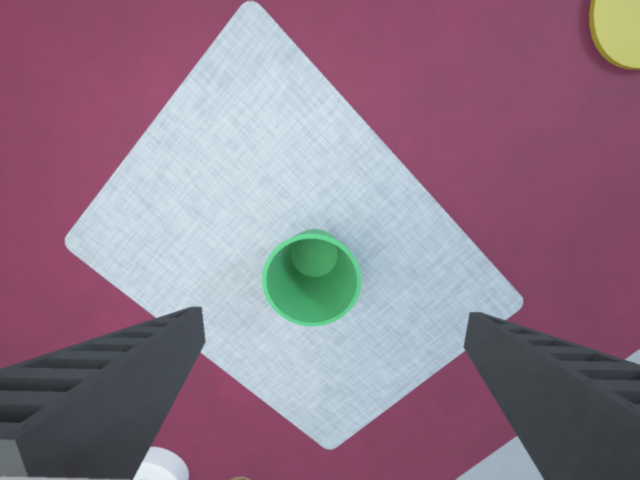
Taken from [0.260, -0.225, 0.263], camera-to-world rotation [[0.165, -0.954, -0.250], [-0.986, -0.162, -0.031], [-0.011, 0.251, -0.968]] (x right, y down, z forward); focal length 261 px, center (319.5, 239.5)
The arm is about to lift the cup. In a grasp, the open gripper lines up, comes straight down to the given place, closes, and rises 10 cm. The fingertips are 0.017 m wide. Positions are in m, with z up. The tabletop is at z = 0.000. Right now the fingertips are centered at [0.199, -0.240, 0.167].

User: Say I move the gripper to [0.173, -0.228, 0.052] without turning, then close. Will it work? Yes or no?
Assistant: Yes

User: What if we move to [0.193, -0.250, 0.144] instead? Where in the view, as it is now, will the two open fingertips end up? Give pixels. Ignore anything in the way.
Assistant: [243, 312] and [457, 316]

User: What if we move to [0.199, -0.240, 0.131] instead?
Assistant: [232, 287] and [431, 291]
